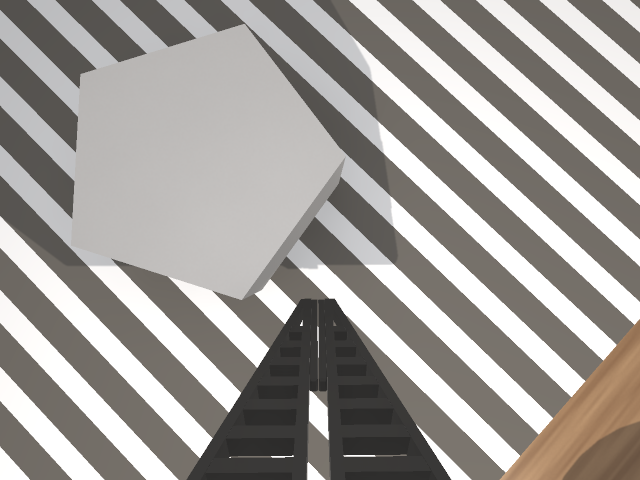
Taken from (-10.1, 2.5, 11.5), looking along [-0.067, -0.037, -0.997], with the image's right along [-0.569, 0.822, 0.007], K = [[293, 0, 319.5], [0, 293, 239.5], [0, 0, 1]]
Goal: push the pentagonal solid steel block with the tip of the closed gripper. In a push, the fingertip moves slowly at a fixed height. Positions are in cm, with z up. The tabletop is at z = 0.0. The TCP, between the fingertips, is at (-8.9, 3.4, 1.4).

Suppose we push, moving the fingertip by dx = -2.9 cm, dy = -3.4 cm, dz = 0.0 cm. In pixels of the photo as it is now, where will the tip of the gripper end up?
(283, 180)

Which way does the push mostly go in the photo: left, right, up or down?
up

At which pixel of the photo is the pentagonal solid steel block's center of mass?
(215, 172)

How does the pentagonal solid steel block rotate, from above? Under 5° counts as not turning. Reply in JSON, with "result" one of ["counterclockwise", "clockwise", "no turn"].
{"result": "counterclockwise"}
